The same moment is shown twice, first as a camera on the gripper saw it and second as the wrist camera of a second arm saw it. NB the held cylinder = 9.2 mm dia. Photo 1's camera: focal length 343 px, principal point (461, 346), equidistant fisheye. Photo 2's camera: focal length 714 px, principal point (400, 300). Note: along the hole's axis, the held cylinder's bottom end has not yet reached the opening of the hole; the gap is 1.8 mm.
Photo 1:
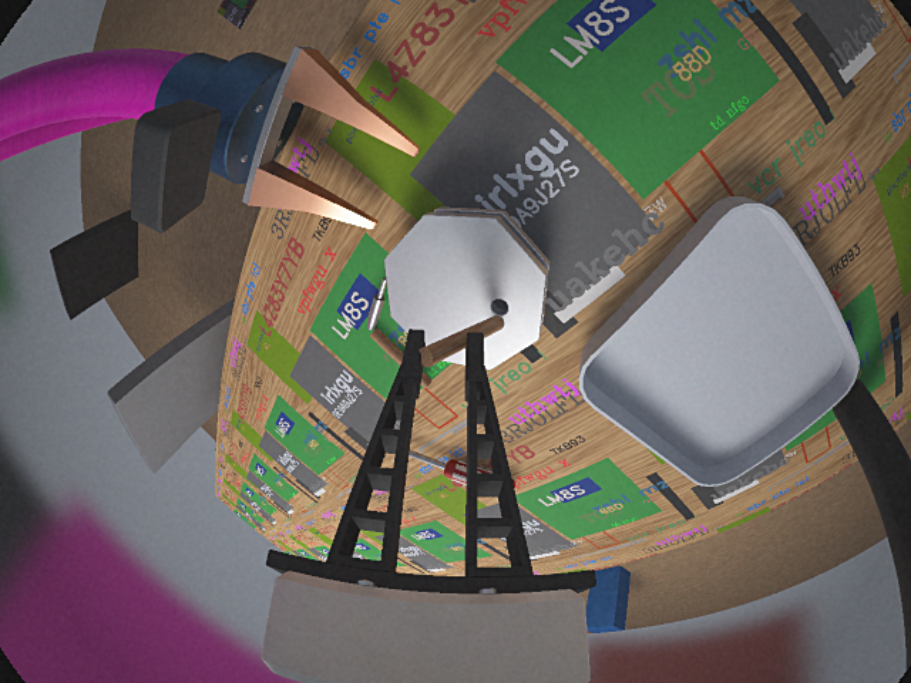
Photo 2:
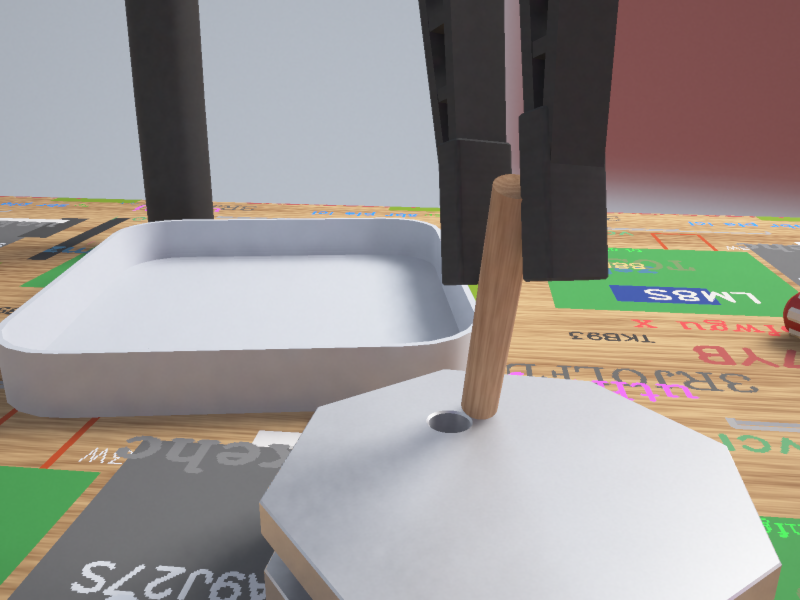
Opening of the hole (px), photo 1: (499, 307)
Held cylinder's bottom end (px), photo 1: (497, 322)
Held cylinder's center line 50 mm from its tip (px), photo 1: (443, 348)
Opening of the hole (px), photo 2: (449, 421)
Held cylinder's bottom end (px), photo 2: (479, 405)
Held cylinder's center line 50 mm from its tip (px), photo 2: (507, 242)
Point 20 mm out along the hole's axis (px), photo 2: (451, 345)
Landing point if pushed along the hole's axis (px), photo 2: (479, 411)
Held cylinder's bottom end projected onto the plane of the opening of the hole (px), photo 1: (498, 321)
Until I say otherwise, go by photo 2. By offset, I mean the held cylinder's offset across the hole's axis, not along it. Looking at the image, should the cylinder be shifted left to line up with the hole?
Yes
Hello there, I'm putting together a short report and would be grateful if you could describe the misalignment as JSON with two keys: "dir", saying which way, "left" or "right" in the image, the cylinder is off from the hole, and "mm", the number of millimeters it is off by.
{"dir": "right", "mm": 7.2}
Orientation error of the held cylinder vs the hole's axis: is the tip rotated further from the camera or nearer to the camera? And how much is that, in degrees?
Further, 20 degrees
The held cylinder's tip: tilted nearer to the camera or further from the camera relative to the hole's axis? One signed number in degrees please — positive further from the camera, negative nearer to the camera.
20
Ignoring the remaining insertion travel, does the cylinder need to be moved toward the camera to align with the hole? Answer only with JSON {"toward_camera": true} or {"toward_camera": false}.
{"toward_camera": true}
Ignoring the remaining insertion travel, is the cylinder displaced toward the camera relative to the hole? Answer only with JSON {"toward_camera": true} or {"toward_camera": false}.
{"toward_camera": false}
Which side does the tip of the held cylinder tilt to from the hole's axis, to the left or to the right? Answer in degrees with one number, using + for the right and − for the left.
-4
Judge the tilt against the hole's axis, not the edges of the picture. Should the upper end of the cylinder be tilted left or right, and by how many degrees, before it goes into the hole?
Left, 4 degrees
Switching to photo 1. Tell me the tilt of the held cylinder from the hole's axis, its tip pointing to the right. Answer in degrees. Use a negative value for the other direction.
21
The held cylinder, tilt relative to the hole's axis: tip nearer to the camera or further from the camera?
Further
